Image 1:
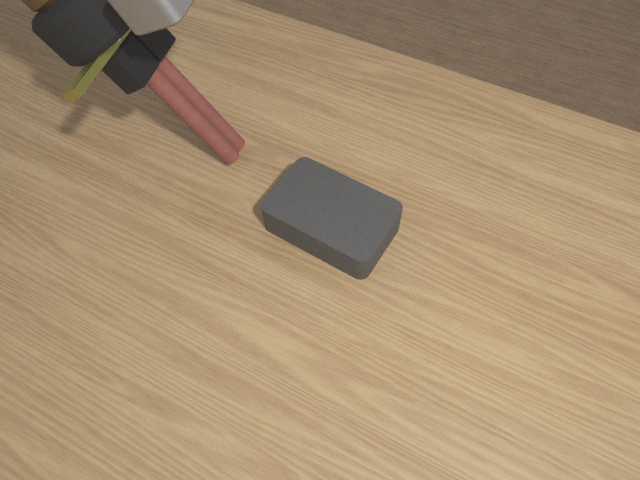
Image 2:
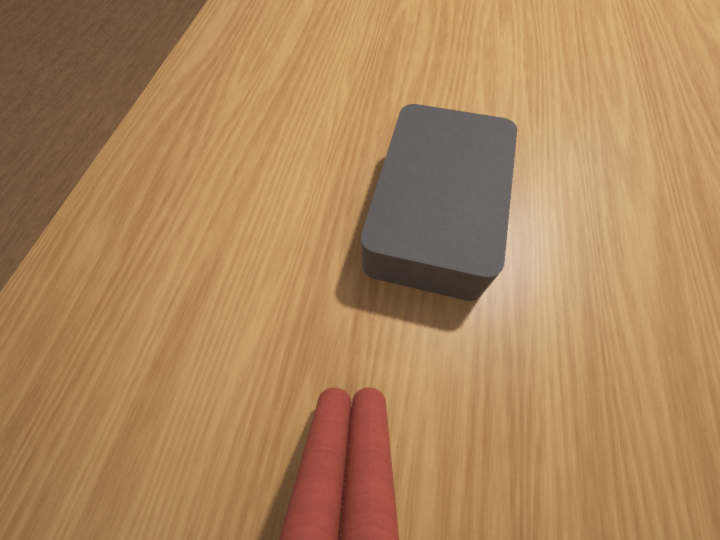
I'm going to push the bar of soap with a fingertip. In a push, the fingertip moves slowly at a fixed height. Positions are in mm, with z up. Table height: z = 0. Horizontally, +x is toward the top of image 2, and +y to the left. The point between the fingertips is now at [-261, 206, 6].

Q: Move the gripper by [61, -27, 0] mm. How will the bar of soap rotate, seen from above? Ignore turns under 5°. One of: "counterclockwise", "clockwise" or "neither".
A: neither

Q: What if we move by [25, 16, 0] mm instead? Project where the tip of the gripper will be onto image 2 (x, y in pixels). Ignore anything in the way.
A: [308, 328]

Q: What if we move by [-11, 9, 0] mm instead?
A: [322, 441]

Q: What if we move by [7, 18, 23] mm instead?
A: [284, 369]
